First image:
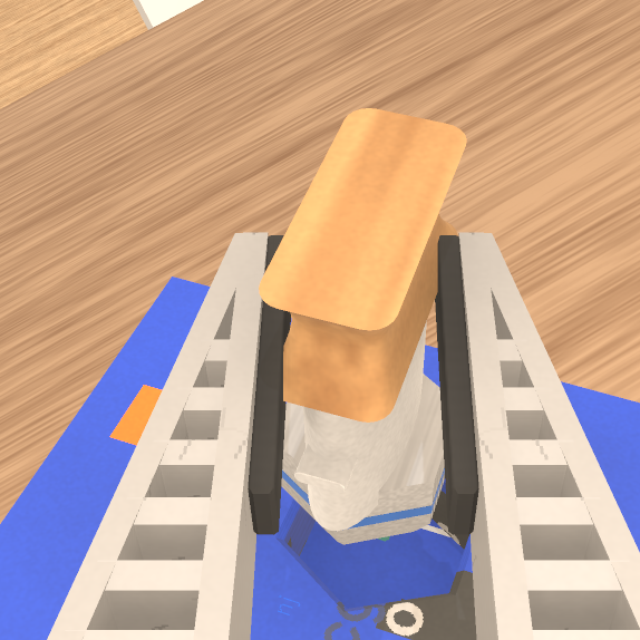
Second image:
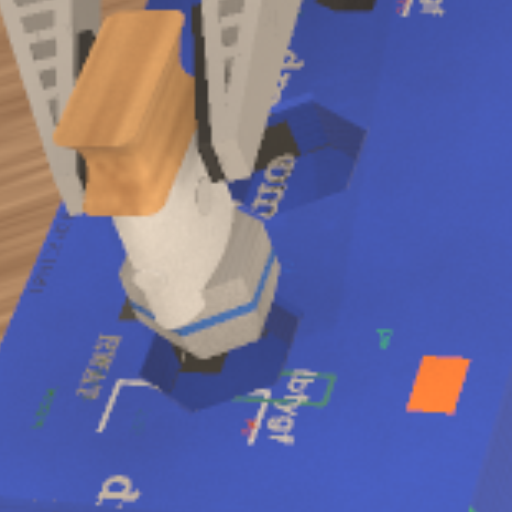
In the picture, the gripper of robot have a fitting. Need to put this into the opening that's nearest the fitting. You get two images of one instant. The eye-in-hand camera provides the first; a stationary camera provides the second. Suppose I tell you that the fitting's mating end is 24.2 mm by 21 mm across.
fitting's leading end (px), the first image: (365, 486)
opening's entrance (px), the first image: (381, 522)
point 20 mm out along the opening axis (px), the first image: (385, 432)
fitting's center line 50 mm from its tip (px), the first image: (369, 222)
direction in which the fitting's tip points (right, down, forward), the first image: [-0.01, 0.65, 0.76]
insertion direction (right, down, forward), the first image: [-0.01, 0.69, 0.72]
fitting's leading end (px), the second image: (218, 317)
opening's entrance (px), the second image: (216, 342)
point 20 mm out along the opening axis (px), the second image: (178, 259)
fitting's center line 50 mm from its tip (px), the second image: (122, 86)
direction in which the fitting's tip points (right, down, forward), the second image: [0.39, 0.79, 0.48]
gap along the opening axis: 6.7 mm
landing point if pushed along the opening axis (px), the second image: (231, 344)
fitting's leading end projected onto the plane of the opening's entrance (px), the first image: (365, 514)

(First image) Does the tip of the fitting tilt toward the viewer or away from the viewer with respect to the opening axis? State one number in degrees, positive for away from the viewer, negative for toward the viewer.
+3

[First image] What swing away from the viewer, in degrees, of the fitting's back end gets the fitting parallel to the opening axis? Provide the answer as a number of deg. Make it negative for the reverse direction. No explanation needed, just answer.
+3

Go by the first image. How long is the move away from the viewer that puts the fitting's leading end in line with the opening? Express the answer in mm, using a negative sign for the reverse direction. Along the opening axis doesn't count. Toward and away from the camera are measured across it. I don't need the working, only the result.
-1.1

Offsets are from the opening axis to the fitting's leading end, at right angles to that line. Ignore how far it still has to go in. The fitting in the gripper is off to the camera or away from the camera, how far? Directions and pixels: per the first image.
Away from the camera, 1.1 mm.

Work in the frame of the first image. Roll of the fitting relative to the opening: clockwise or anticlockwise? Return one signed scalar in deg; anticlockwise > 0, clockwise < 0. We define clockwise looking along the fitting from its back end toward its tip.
+2

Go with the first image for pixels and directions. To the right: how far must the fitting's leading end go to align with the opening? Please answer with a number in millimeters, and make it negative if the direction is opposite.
+2.4

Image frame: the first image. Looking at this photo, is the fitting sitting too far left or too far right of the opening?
It's sitting too far left.
